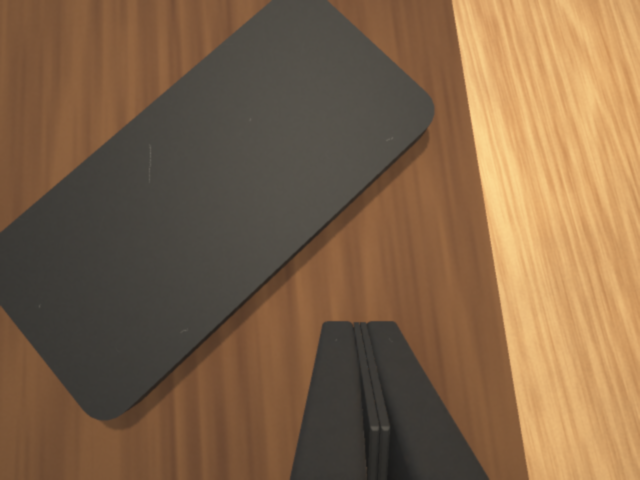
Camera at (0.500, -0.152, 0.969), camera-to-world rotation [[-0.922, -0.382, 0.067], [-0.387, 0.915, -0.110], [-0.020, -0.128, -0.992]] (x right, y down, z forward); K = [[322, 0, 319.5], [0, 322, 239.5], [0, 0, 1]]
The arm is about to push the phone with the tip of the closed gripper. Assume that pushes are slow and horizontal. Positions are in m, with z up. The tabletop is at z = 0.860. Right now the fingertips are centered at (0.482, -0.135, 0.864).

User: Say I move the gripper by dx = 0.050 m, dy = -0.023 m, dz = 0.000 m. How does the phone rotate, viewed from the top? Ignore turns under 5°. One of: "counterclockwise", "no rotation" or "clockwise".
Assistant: no rotation

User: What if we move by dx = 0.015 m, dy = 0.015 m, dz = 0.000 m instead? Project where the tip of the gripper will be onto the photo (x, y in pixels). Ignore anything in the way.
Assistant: (295, 379)
